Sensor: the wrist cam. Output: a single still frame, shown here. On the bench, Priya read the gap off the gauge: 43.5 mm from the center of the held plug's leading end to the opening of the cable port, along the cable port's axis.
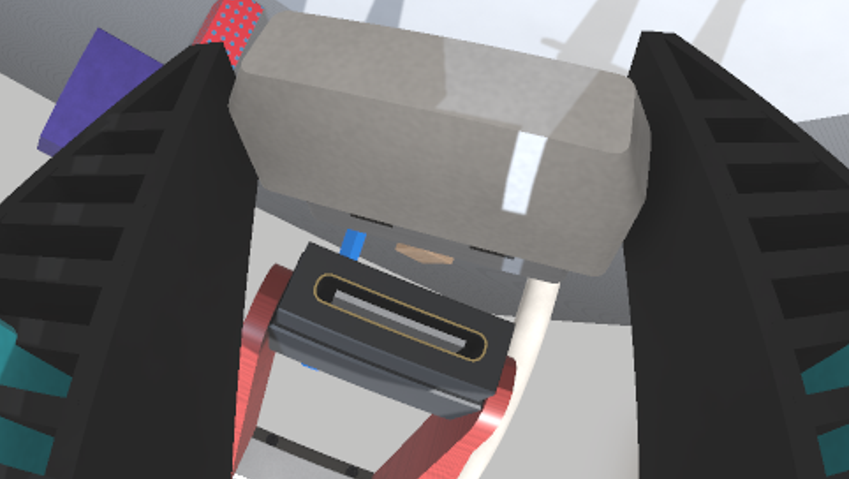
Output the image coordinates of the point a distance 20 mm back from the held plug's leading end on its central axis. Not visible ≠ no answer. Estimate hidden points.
(435, 143)
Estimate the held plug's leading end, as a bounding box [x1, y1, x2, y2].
[312, 194, 565, 282]
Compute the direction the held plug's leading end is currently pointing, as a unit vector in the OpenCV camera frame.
[0.09, 0.57, 0.82]
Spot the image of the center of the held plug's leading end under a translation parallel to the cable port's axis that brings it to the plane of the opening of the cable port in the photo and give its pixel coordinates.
(380, 319)
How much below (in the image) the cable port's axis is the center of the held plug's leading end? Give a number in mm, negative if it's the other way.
0.4
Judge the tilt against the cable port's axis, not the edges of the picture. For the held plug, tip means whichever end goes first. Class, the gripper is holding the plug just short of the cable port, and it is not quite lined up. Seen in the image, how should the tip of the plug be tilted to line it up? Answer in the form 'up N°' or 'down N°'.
up 6°
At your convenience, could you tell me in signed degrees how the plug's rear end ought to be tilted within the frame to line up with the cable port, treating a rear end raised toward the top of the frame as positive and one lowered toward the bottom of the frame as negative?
-6°
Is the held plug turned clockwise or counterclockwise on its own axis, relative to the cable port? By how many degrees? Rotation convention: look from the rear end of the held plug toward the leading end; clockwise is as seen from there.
0°
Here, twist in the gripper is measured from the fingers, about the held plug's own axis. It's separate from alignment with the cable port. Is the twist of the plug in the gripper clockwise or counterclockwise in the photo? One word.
clockwise
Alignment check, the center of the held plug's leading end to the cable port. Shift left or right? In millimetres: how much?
4.2 mm right
